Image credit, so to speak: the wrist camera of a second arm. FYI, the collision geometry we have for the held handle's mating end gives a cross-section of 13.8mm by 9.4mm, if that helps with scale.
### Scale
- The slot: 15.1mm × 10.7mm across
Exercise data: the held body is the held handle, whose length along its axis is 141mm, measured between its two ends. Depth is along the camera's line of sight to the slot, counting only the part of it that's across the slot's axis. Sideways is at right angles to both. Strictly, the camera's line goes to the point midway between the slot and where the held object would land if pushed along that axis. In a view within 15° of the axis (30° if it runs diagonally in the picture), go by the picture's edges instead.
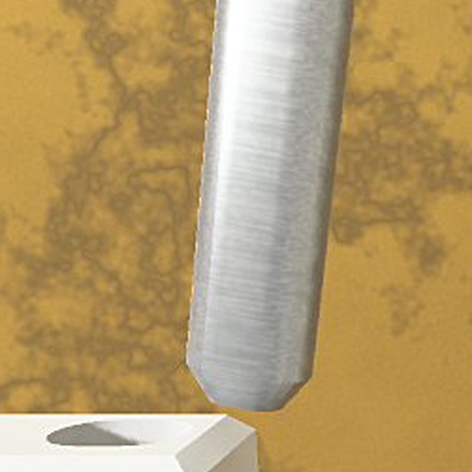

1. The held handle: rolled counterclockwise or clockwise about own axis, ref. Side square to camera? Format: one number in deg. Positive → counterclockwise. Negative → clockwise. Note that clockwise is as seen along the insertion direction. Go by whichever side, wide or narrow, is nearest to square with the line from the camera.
-19
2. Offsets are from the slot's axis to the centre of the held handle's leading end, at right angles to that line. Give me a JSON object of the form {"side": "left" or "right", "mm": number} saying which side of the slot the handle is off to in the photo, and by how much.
{"side": "right", "mm": 13}
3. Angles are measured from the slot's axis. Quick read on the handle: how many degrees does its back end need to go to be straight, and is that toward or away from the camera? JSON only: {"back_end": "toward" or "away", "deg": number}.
{"back_end": "away", "deg": 4}
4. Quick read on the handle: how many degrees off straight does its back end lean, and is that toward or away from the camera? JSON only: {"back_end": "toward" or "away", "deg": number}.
{"back_end": "toward", "deg": 4}
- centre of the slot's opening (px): (120, 432)
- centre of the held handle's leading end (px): (246, 402)
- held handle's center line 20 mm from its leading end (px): (264, 225)
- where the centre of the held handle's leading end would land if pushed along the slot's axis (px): (248, 425)
